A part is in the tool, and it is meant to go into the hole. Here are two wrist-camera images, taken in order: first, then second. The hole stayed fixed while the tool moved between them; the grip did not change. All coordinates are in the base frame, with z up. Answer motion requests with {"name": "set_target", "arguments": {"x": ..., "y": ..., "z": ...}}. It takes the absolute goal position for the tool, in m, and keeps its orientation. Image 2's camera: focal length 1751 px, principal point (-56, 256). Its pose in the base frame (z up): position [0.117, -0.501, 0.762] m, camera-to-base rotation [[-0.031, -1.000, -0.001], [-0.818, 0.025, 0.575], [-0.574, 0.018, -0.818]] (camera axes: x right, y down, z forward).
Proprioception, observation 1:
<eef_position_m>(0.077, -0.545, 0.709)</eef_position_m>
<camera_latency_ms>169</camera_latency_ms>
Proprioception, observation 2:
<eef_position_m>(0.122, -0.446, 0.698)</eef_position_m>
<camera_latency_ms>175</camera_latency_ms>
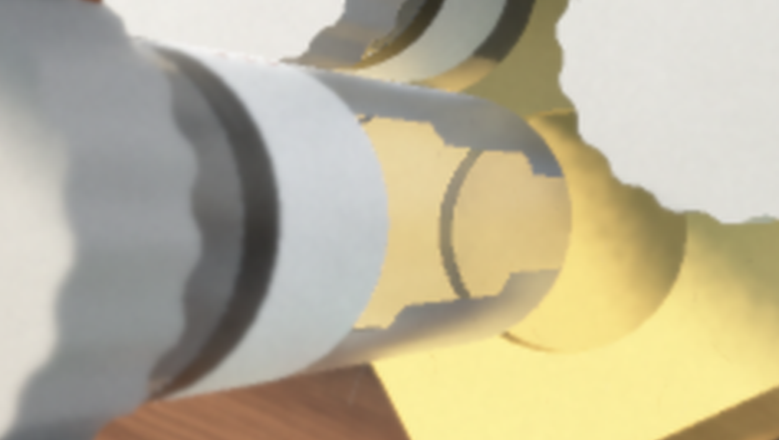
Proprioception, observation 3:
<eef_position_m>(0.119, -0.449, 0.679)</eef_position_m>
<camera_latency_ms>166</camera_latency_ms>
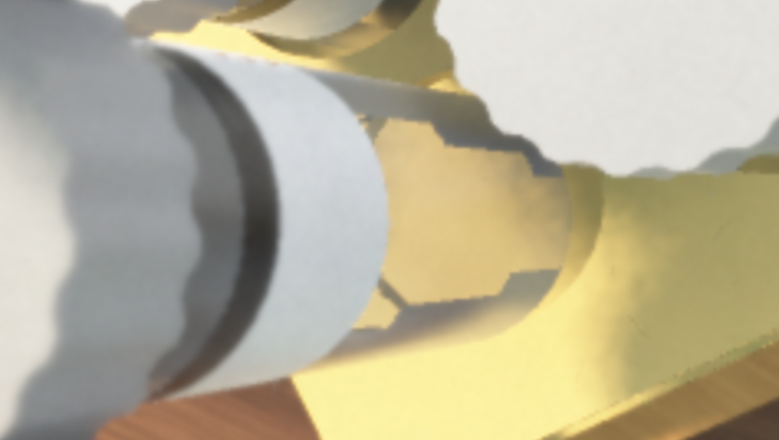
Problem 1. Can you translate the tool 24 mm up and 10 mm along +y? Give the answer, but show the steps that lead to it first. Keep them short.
Now at (0.119, -0.449, 0.679)
Move by (0.000, 0.010, 0.024)
x: 0.119 + 0.000 = 0.119
y: -0.449 + 0.010 = -0.439
z: 0.679 + 0.024 = 0.703
Answer: {"name": "set_target", "arguments": {"x": 0.119, "y": -0.439, "z": 0.703}}
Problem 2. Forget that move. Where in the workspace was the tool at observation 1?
(0.077, -0.545, 0.709)
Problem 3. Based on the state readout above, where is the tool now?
(0.119, -0.449, 0.679)
